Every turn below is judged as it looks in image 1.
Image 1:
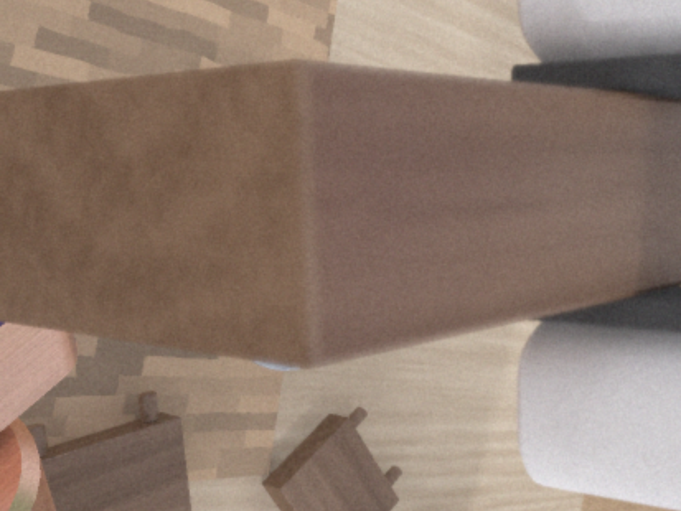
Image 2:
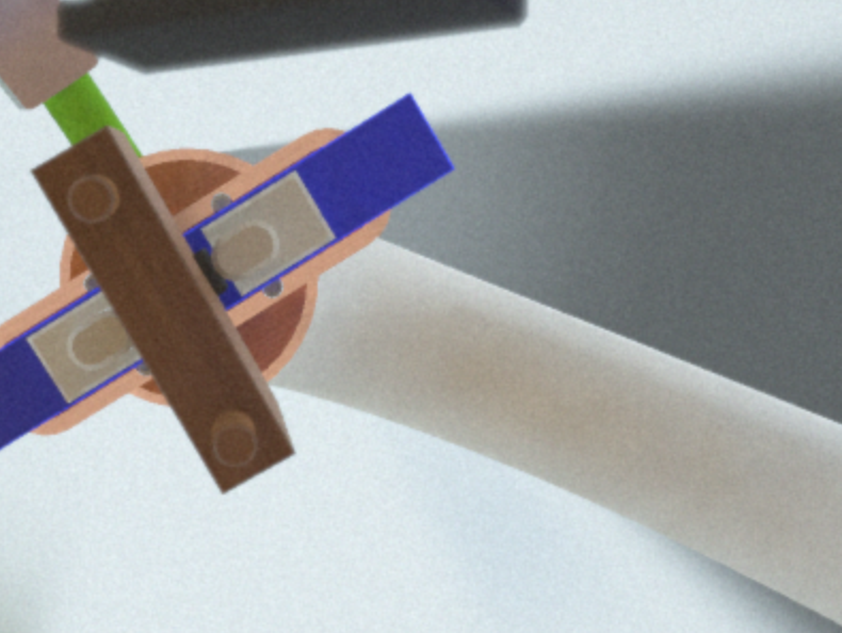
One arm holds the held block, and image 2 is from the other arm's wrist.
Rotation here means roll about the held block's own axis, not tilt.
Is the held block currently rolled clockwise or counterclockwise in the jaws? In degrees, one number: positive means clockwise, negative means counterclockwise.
-2.1

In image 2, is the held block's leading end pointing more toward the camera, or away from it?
toward

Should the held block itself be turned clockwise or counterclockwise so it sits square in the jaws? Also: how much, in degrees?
2.1° clockwise
